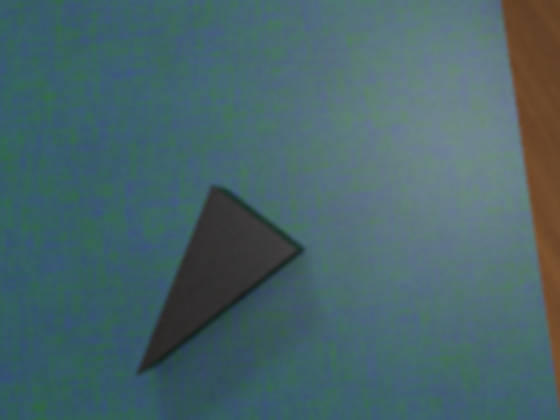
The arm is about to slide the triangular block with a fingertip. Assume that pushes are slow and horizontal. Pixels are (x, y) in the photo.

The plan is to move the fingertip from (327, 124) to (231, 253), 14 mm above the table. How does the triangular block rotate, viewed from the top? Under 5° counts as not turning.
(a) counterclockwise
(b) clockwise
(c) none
c
